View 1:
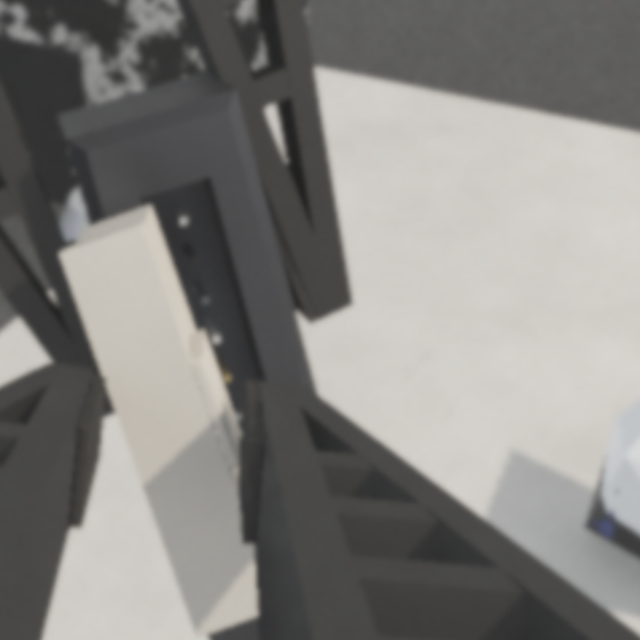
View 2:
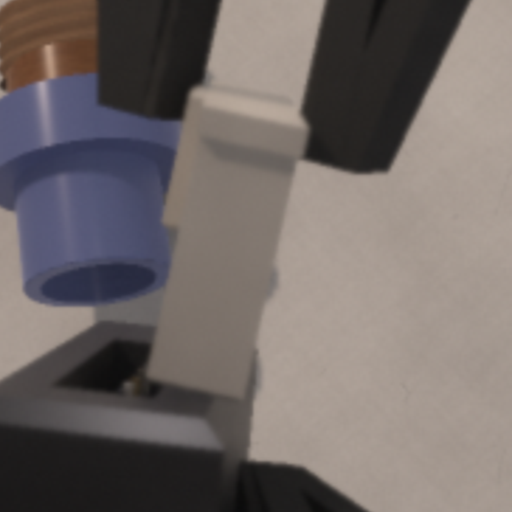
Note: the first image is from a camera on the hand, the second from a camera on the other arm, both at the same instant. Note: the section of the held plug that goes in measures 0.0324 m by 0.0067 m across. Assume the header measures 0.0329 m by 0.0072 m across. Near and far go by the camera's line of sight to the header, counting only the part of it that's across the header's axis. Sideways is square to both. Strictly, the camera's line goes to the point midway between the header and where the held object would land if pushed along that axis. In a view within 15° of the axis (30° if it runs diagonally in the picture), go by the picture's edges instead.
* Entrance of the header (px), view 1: [219, 344]
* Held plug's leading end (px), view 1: [174, 372]
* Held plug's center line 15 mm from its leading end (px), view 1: [170, 416]
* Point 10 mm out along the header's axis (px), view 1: [236, 376]
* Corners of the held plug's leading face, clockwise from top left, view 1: [85, 227], [150, 203], [263, 518], [198, 542]
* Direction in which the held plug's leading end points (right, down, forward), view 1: [-0.01, 0.00, 1.00]
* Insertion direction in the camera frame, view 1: [-0.17, -0.07, 0.98]
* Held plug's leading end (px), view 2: [199, 337]
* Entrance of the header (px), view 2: [131, 364]
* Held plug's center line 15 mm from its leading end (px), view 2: [241, 152]
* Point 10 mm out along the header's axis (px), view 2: [143, 236]
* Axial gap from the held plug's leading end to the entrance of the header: 2.6 mm
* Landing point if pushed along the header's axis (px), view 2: [196, 371]
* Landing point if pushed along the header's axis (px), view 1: [171, 364]
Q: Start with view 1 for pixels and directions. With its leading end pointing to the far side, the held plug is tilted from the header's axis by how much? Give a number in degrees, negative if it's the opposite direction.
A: +8
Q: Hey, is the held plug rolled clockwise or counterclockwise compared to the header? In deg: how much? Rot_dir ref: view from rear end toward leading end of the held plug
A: Counterclockwise, 4°
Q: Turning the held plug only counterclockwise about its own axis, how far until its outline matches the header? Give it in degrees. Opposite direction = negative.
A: -4
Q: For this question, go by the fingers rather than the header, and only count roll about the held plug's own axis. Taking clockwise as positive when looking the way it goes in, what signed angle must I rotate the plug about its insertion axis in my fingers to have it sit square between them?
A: 25°
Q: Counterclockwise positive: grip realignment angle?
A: -25°
